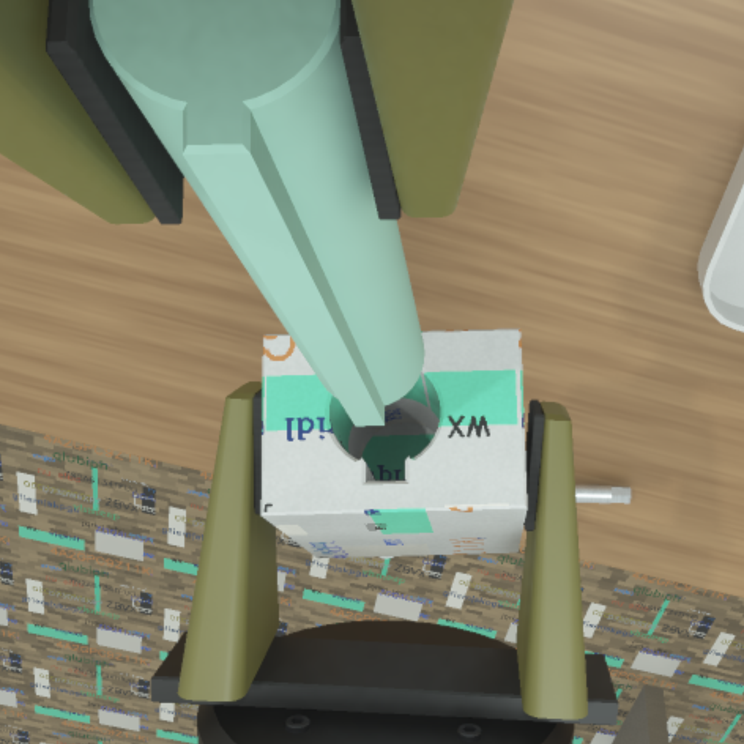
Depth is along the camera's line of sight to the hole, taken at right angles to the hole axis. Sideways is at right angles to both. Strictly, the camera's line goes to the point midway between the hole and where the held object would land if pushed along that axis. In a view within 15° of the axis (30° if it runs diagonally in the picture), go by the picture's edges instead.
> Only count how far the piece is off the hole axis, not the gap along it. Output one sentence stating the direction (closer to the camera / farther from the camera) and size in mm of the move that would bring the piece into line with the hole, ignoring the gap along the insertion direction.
Move it 3.0 mm closer to the camera.
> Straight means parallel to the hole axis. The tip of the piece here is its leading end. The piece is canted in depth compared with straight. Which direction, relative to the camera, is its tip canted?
Away from the camera
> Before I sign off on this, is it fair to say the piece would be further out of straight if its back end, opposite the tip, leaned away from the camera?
No
